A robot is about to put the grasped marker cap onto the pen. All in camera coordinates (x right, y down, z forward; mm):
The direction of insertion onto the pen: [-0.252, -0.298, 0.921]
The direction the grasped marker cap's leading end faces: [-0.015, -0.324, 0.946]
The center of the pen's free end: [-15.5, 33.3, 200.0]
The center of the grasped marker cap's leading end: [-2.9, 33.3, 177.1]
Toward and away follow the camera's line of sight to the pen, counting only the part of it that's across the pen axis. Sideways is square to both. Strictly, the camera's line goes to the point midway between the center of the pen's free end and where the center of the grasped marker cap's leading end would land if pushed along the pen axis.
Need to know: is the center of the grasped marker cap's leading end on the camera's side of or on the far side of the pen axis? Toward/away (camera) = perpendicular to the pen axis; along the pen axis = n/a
camera's side

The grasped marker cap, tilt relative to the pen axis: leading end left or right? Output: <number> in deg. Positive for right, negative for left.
13.2

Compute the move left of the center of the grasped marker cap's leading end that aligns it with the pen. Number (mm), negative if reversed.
9
